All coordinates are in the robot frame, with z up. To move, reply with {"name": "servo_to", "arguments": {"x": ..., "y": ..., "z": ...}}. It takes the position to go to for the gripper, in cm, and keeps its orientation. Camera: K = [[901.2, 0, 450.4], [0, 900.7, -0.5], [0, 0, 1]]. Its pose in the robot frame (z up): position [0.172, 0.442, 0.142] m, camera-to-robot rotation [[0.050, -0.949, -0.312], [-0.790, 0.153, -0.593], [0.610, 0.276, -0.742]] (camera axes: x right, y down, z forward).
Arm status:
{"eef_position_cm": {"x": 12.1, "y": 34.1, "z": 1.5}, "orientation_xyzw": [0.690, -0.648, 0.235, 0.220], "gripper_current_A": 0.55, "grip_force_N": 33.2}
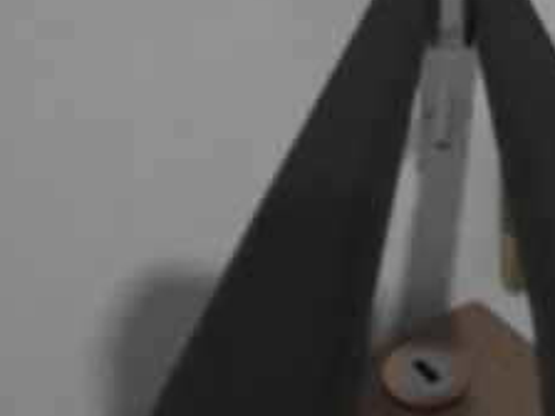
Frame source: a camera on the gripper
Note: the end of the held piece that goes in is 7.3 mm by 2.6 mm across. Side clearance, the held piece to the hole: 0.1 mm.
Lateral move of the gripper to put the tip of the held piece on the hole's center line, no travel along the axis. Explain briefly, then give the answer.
Now at {"x": 12.1, "y": 34.1, "z": 1.5}
Move by {"x": 0.0, "y": 0.4, "z": 0.1}
x: 12.1 + 0.0 = 12.1
y: 34.1 + 0.4 = 34.5
z: 1.5 + 0.1 = 1.6
Answer: {"name": "servo_to", "arguments": {"x": 12.1, "y": 34.5, "z": 1.6}}
